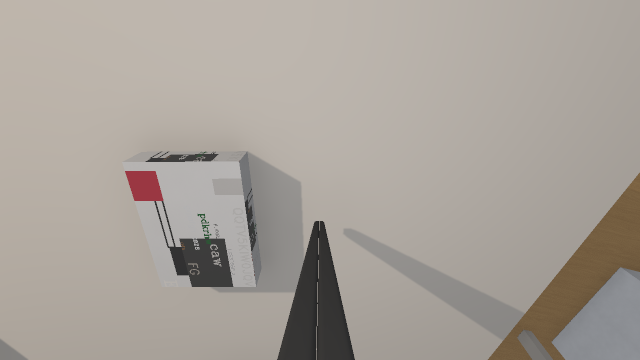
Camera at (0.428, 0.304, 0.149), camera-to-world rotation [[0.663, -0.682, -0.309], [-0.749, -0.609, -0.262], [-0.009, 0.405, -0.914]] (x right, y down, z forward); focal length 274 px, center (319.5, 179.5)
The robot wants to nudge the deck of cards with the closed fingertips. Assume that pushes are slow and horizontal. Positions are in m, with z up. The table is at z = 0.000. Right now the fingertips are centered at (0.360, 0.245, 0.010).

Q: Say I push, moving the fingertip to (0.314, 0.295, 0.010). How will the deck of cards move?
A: It slides along with almost no turn.
